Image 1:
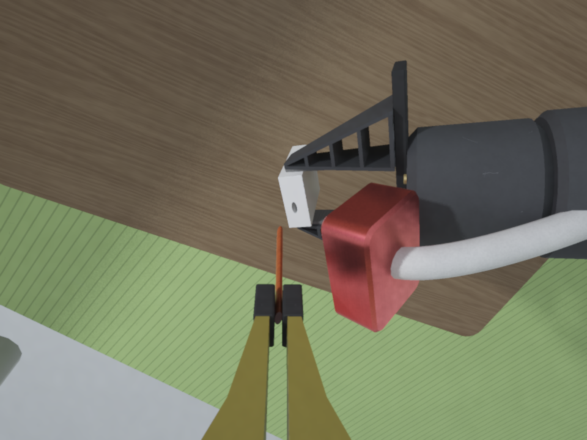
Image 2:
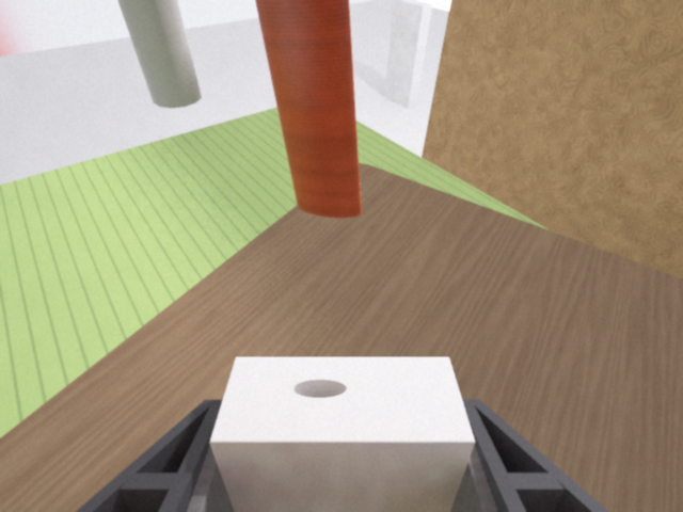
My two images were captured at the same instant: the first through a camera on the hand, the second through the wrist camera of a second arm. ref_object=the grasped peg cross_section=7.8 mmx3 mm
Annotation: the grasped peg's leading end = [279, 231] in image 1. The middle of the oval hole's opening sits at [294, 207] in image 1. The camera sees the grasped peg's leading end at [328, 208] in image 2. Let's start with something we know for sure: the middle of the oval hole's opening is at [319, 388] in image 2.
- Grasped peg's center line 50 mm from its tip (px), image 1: [278, 302]
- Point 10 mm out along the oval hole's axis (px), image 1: [291, 216]
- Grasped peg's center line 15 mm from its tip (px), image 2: [309, 68]
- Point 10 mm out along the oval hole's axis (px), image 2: [317, 341]
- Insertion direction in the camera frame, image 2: [0.00, 0.84, 0.55]
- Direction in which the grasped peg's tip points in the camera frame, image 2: [0.08, 0.73, 0.68]
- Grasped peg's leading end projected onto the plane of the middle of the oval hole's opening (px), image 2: [332, 371]
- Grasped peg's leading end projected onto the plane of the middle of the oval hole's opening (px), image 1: [289, 205]
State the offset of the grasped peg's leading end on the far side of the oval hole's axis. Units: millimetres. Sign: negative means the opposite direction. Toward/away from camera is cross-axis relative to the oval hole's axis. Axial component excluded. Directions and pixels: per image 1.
-0.2
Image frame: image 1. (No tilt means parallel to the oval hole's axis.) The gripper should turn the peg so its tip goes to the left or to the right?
So the tip goes to the right.
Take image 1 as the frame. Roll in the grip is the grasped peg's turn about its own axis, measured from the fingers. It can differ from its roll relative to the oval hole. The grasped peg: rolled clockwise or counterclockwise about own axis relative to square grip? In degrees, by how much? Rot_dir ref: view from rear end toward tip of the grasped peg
Clockwise, 6°
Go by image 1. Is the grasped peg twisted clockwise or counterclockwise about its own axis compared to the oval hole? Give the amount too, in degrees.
Clockwise, 19°
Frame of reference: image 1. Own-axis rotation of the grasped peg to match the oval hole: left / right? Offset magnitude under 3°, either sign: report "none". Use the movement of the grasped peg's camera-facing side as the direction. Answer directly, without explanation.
Left
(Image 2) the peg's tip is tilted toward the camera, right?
no
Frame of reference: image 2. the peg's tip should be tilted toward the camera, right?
yes
